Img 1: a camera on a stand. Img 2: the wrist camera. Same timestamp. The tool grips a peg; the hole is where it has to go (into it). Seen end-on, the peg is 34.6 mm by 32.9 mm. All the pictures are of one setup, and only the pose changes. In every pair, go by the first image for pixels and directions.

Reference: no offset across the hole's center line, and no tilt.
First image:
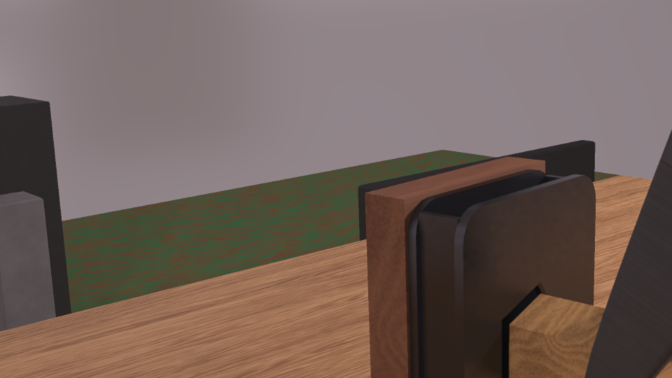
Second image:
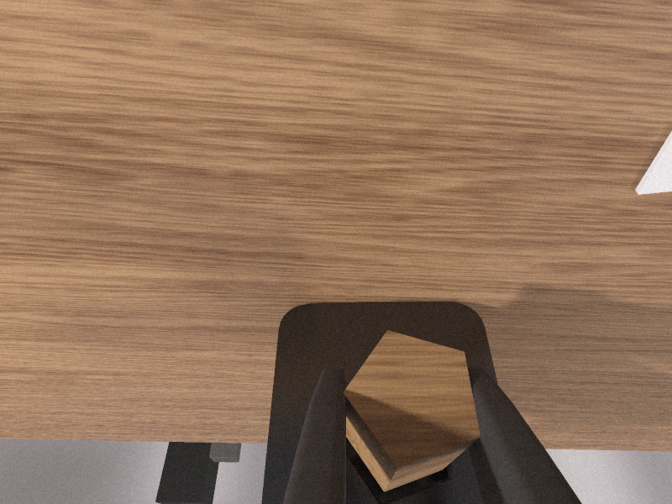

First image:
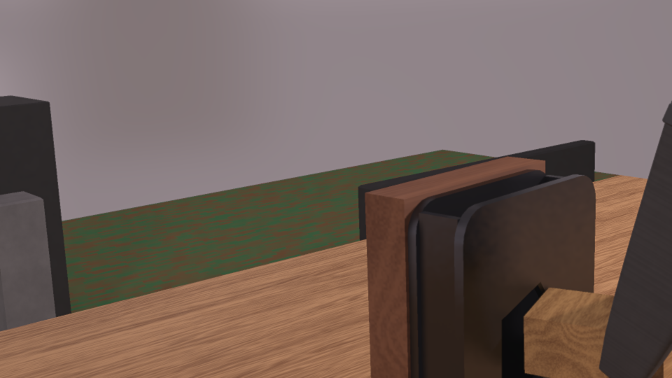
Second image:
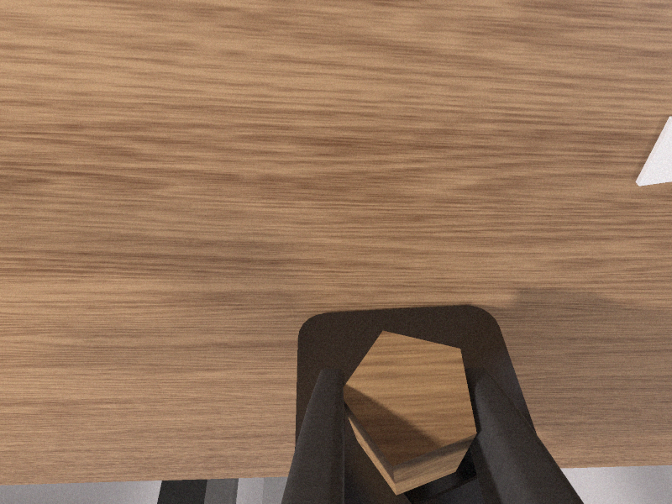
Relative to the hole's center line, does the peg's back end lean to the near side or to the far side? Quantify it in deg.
4° to the far side

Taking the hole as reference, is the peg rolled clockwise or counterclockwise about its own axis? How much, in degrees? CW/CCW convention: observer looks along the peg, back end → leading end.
3° clockwise

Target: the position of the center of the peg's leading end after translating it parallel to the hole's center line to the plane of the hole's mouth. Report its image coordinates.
[538, 333]

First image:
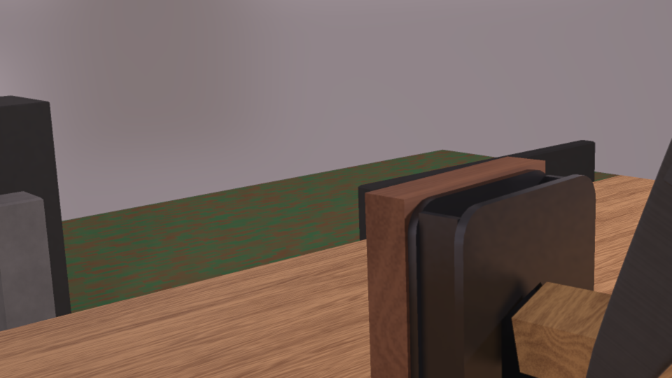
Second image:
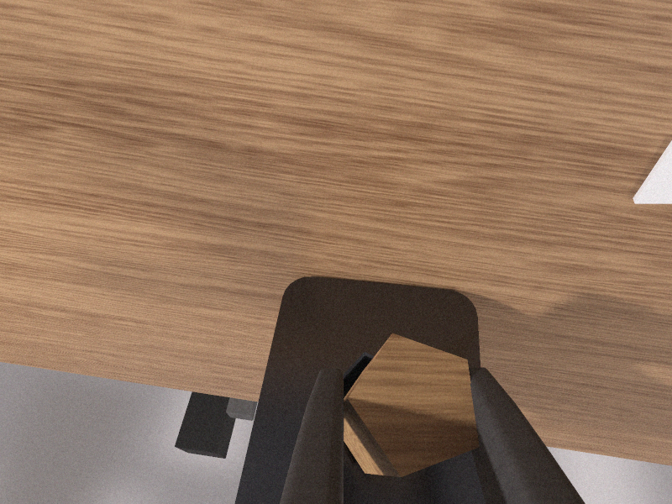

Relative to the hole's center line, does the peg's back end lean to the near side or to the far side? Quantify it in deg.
10° to the near side

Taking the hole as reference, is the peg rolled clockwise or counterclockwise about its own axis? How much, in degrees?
7° counterclockwise

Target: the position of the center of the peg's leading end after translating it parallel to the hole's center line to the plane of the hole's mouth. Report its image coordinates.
[528, 326]

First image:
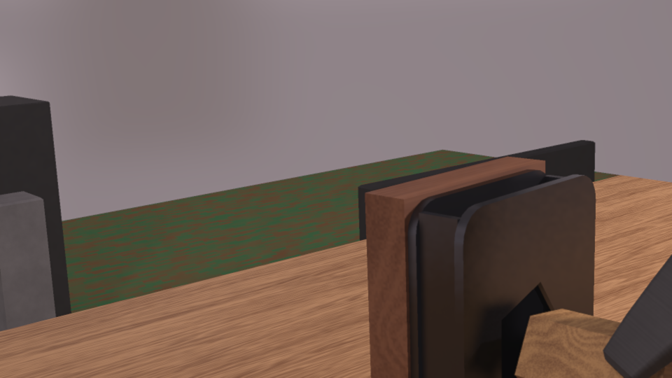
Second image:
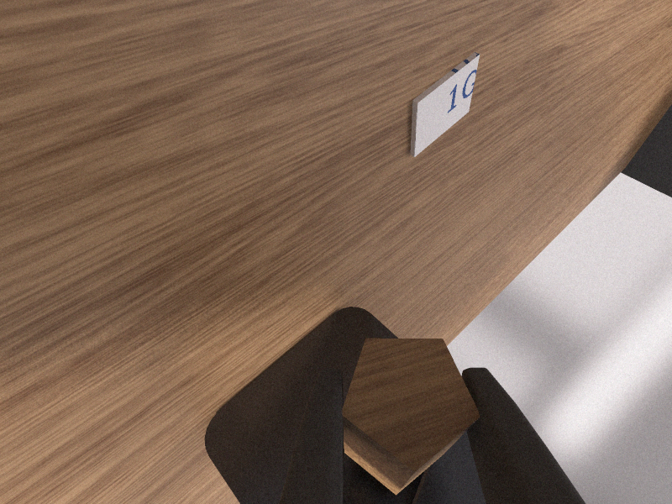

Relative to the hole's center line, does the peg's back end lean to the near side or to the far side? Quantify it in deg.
0°

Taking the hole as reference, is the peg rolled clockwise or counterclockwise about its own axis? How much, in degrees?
26° clockwise

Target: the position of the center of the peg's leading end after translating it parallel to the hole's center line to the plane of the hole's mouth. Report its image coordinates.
[519, 345]
